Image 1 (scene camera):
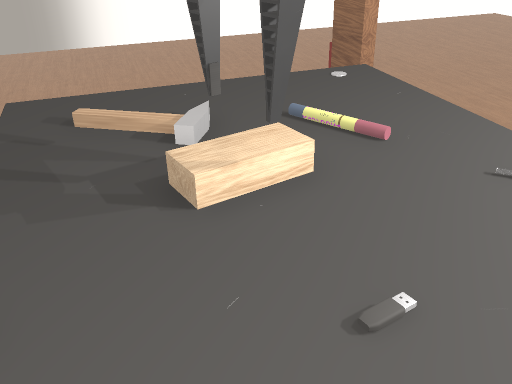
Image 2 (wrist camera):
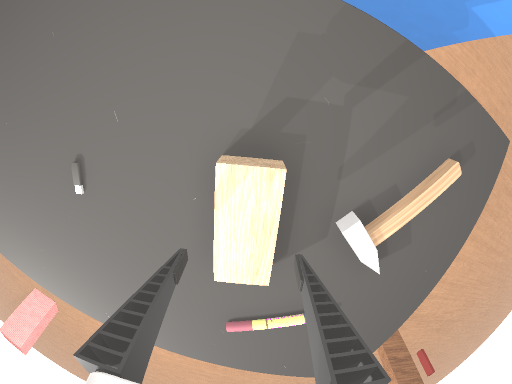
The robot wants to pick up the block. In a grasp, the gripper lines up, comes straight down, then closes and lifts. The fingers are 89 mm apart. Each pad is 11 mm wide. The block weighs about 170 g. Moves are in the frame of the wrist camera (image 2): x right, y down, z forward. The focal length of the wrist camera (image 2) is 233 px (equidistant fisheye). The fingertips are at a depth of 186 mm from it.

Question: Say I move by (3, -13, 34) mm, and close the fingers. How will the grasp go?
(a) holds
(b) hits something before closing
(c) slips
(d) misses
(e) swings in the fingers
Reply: d

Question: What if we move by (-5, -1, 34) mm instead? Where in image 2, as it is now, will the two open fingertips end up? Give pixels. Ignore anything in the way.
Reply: (192, 244) and (283, 248)

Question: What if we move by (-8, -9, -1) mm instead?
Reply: (177, 243) and (285, 249)

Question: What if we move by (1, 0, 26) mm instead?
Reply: (196, 247) and (290, 251)

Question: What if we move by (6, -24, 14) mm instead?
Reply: (197, 224) and (299, 228)
